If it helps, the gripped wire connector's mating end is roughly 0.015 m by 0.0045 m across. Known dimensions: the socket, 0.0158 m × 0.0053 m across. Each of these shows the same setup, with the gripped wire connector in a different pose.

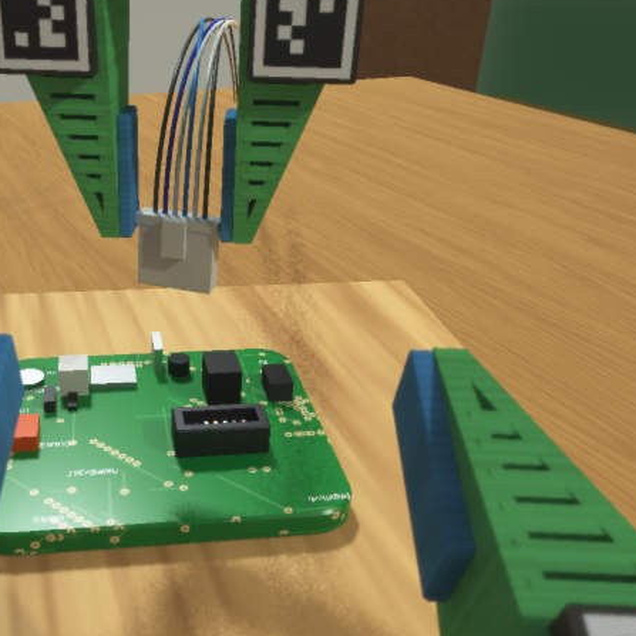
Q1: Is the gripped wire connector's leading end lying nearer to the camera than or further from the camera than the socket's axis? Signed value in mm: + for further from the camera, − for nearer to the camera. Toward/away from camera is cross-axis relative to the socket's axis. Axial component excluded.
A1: +4.2

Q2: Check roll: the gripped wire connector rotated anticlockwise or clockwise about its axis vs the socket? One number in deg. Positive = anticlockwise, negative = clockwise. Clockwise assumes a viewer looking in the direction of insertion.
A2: -25

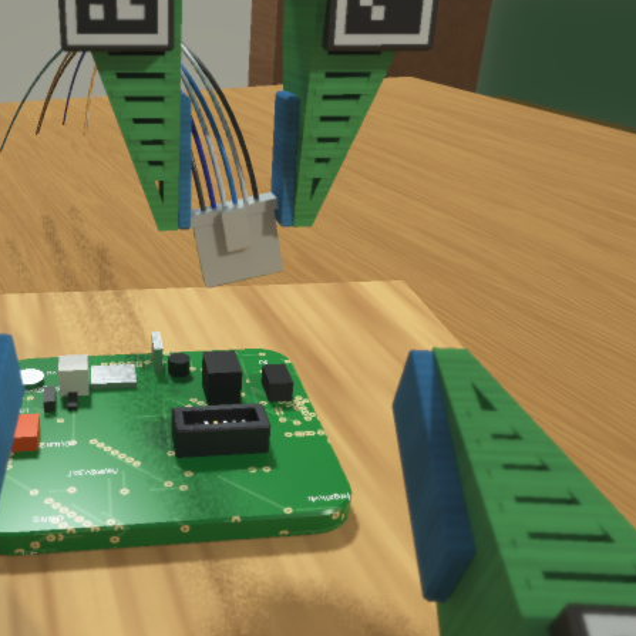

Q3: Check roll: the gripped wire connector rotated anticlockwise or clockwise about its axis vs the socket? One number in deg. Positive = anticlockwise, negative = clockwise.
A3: 0

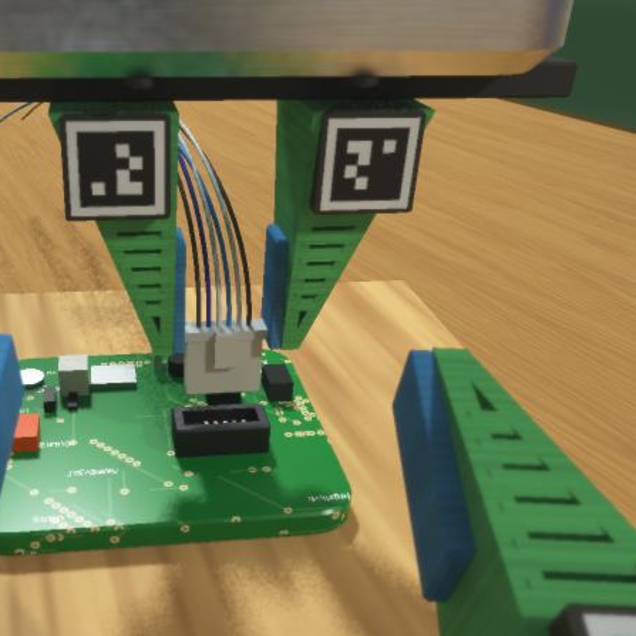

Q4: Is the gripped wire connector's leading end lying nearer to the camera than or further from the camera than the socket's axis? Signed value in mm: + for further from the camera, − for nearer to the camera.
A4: 0.0

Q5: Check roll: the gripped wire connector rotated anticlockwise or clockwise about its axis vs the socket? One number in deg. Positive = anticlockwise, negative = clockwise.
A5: 0

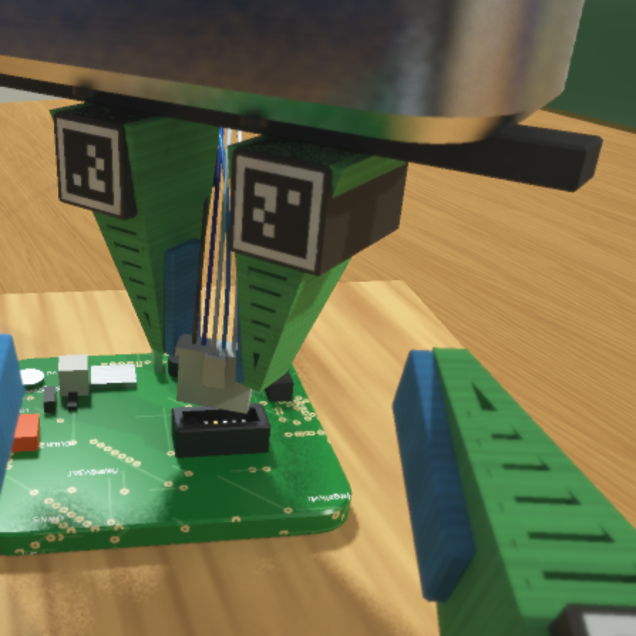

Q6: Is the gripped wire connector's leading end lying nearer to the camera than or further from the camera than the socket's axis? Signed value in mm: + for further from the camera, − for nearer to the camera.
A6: +1.2

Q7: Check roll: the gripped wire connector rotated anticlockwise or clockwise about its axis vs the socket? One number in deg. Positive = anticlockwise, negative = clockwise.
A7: -18

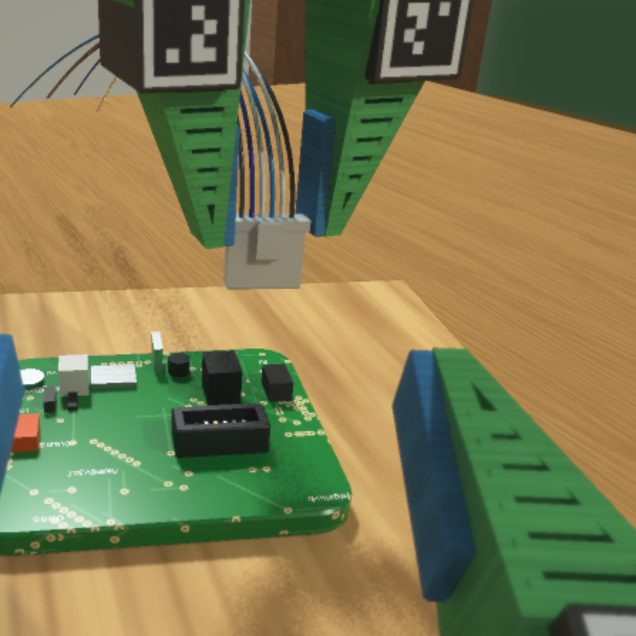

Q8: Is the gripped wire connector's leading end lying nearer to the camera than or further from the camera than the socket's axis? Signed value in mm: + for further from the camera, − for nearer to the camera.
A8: +8.7

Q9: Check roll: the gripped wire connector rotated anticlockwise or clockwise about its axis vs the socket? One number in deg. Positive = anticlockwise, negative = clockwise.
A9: -1

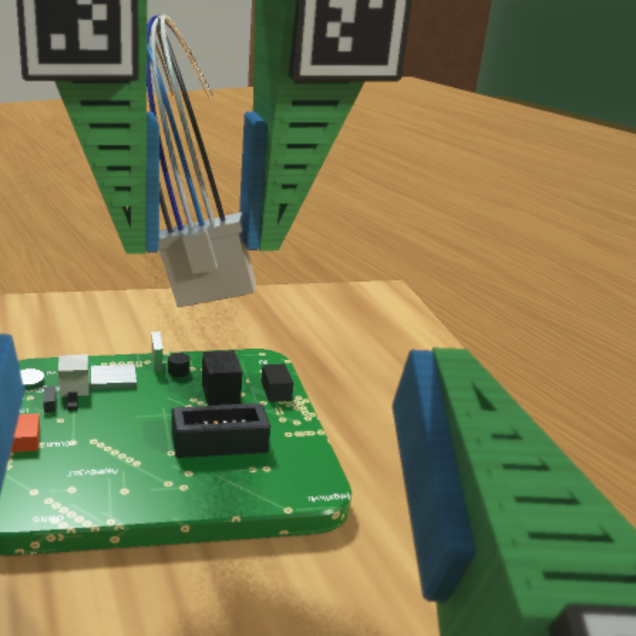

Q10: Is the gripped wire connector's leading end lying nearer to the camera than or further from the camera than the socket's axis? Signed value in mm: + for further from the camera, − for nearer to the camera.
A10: -3.2

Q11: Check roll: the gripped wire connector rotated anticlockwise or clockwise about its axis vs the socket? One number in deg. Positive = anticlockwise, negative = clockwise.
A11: -16

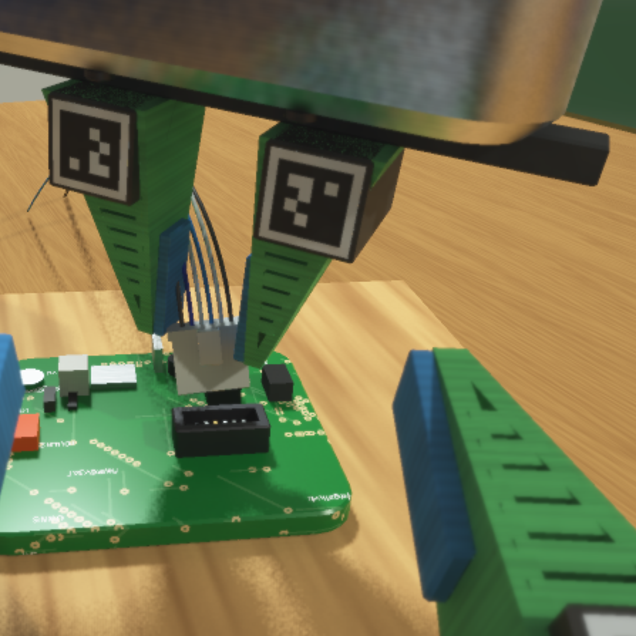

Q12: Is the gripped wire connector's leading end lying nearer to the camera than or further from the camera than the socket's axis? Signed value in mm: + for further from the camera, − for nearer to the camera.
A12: +2.3

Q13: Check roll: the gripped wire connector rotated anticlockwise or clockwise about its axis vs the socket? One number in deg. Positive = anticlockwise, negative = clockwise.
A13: -4

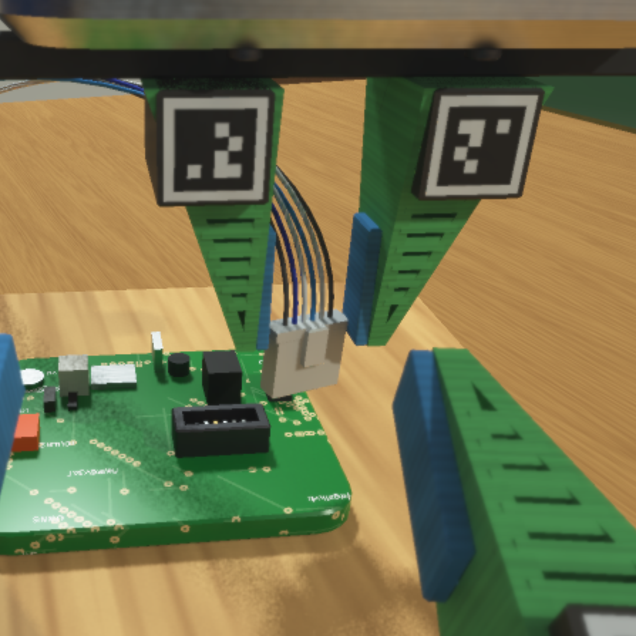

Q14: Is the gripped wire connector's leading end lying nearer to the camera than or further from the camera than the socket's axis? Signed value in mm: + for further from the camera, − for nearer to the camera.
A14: -6.0

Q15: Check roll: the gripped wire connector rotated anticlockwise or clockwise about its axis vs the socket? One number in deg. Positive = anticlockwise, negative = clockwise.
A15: +20
